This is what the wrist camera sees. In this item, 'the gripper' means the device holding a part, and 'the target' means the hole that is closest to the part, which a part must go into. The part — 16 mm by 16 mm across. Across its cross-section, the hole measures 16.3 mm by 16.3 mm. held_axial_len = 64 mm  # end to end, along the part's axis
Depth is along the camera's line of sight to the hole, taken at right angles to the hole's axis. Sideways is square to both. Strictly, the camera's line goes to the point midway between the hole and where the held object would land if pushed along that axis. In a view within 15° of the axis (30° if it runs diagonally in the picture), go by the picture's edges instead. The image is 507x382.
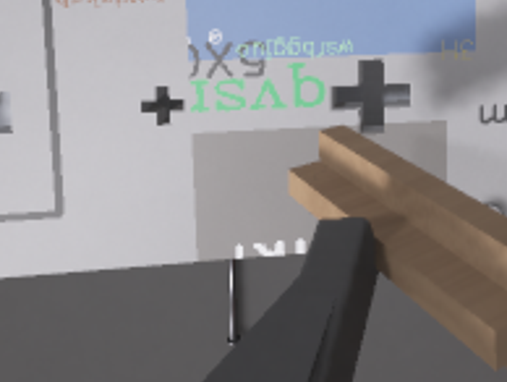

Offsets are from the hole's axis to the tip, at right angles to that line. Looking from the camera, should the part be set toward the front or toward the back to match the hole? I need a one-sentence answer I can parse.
It should be set toward the front.

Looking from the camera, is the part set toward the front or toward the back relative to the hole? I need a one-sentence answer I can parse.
It is set toward the back.

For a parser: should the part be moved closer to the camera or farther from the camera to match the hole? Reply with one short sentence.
It should be moved closer to the camera.

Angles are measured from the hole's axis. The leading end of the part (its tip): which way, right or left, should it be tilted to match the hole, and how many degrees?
Right, 29.5°

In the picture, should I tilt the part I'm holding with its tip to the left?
No

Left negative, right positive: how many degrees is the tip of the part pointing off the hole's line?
-29.5°

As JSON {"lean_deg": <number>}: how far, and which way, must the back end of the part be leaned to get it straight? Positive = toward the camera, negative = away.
{"lean_deg": -18.9}
